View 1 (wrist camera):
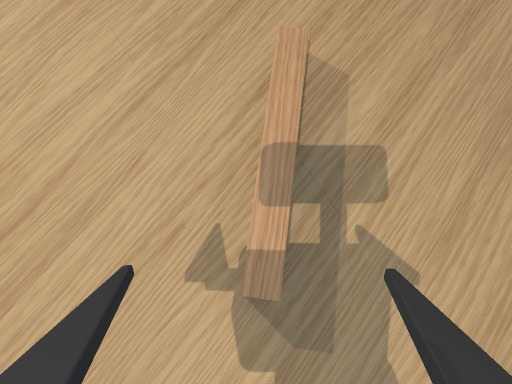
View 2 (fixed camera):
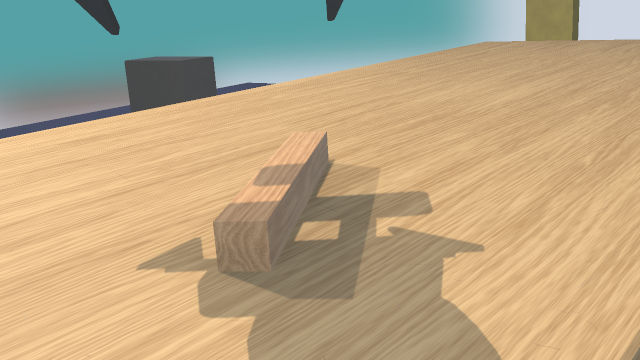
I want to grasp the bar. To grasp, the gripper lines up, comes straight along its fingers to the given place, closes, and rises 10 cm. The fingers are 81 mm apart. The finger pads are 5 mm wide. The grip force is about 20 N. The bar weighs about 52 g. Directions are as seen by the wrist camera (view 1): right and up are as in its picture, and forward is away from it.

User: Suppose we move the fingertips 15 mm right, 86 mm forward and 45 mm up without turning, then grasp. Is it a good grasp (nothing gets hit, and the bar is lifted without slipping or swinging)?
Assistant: No

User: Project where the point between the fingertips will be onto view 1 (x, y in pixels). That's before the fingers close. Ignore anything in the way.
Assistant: (282, 160)
